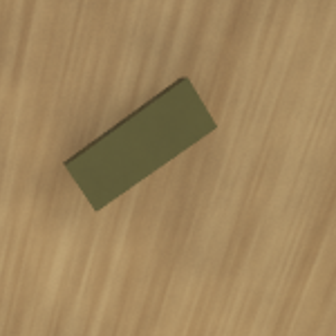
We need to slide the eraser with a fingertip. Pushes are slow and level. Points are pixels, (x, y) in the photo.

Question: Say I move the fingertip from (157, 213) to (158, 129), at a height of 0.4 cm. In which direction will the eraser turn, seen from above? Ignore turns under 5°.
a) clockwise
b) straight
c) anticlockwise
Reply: c
